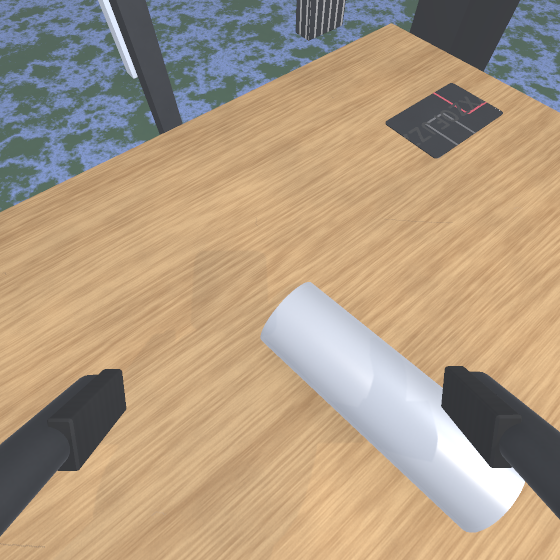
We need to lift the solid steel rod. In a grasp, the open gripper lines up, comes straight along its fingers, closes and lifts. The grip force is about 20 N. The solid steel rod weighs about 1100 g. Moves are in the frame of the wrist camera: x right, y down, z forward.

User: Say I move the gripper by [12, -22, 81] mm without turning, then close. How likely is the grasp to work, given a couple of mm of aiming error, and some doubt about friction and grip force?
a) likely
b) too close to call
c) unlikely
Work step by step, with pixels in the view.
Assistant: Open fingertips: [219, 297] and [390, 295]
Their height above the table: 23 mm
Way in: clear.
The fingers overlap it by 26 mm from their tips.
They meet a corner or a slope.
That's too steep for friction to hold.
Answer: c
